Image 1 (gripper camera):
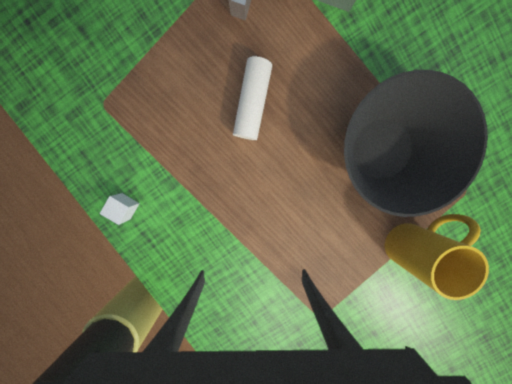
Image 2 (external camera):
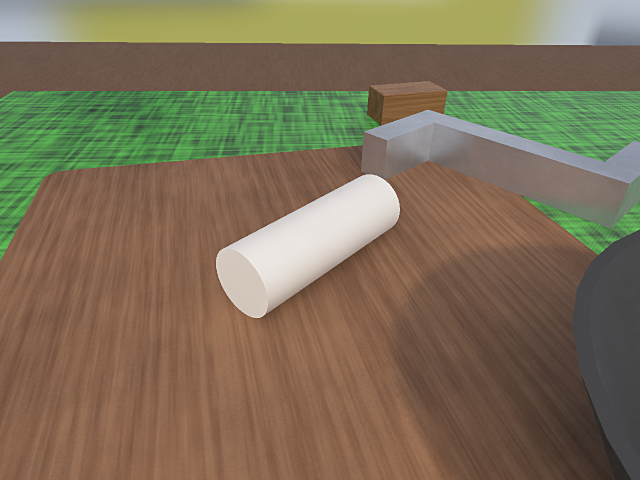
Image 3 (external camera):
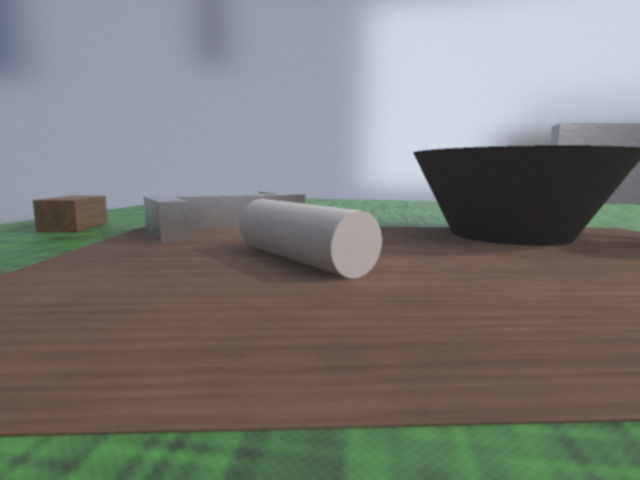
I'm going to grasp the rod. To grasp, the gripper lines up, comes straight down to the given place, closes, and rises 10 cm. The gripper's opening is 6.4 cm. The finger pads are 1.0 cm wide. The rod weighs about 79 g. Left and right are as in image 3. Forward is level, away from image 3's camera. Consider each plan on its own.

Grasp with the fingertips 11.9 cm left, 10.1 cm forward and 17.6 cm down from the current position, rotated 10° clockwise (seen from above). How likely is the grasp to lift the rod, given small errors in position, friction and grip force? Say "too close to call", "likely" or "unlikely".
likely

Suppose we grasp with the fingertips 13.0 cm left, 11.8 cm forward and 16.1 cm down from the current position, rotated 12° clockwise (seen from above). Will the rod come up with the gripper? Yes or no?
No

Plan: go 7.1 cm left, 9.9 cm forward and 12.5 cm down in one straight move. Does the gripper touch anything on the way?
No

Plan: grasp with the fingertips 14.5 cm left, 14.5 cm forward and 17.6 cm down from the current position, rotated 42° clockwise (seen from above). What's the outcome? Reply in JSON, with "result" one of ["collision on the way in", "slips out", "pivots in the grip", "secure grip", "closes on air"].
{"result": "slips out"}

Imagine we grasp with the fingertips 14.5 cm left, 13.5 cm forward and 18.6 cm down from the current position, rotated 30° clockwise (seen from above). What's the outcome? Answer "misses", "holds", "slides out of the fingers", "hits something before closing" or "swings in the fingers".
holds

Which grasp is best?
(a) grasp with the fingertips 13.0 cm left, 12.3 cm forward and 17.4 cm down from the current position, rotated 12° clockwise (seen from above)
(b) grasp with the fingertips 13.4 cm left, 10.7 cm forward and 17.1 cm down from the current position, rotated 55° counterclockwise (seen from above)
(a)

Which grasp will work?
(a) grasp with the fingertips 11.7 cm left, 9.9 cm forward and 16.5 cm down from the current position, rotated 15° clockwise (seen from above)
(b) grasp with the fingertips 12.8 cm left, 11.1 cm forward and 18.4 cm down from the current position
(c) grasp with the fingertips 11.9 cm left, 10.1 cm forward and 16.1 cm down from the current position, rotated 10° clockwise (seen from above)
(b)
